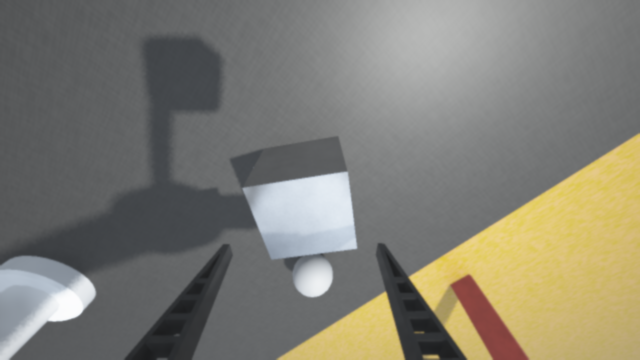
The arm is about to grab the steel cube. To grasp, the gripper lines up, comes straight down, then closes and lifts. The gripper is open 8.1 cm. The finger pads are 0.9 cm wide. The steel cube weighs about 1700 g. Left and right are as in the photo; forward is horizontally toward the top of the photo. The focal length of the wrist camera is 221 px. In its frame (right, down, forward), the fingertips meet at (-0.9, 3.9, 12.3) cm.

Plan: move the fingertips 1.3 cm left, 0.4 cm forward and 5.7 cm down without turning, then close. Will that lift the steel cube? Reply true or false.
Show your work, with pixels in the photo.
Open fingertips: (238, 189) and (343, 188)
Their height above the table: 2.3 cm
Way in: a finger hits the steel cube at (349, 226).
Answer: false

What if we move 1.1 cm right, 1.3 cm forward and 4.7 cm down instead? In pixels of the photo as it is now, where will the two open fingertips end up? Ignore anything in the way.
(265, 185) and (378, 185)

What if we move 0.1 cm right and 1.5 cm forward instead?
(227, 228) and (382, 228)

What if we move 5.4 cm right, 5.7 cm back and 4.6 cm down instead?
(325, 254) and (417, 253)

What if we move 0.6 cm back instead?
(233, 256) and (375, 255)

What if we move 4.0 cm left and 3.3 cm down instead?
(188, 212) and (307, 212)
